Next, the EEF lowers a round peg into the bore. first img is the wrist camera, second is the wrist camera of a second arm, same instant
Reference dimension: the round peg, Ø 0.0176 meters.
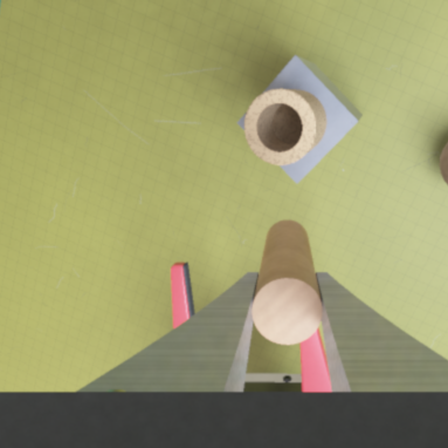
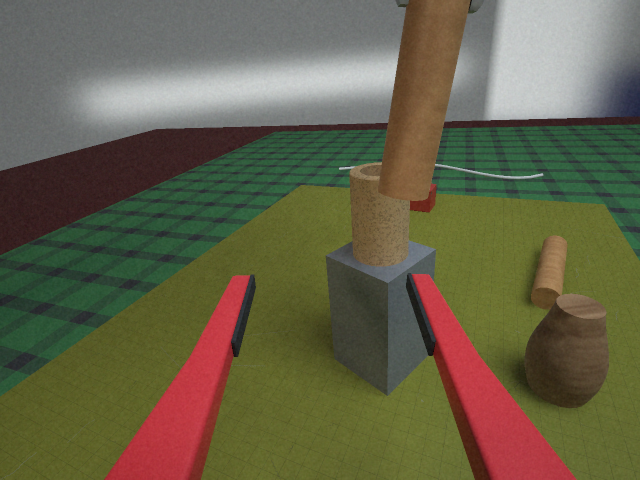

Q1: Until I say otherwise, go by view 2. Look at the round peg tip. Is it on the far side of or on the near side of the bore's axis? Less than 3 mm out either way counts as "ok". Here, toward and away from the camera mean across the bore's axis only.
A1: near side
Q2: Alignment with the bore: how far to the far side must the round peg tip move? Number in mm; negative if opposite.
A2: 43.2
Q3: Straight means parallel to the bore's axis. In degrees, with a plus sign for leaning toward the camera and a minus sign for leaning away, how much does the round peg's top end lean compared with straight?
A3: -4.9°
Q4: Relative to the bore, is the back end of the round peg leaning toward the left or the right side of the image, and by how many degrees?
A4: Toward the right side, 9.0 degrees
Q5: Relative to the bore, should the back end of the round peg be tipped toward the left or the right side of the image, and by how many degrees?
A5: Toward the left side, 9.0 degrees
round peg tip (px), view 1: (287, 240)
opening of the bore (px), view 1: (279, 127)
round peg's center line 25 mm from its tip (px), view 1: (287, 255)
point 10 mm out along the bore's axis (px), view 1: (274, 129)
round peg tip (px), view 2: (402, 193)
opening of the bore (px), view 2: (379, 170)
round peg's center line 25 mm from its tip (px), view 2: (416, 118)
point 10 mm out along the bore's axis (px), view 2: (379, 148)
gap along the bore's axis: 4.0 mm
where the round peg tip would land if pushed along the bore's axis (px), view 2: (402, 203)
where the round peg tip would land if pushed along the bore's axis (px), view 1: (288, 238)
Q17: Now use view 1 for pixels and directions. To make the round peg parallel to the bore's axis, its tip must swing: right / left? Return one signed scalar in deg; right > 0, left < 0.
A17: 9.5
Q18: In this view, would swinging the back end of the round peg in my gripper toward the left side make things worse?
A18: No
